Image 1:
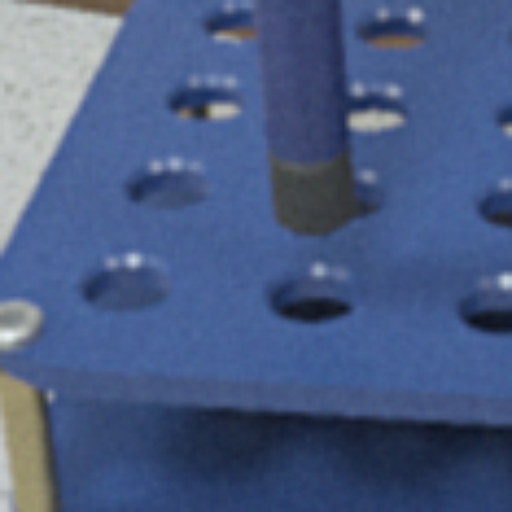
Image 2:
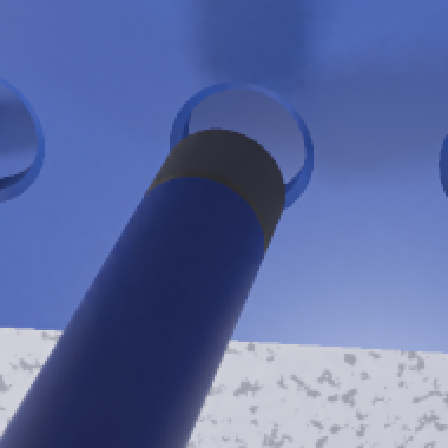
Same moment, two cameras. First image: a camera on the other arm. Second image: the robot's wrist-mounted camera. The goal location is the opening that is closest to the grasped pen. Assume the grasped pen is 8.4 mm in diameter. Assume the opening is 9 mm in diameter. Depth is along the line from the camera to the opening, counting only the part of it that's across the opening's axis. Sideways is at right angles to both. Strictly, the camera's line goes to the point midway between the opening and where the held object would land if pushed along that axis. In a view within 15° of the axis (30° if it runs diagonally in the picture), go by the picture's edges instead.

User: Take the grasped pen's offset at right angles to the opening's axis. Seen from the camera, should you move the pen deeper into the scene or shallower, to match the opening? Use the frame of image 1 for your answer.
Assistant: Shallower
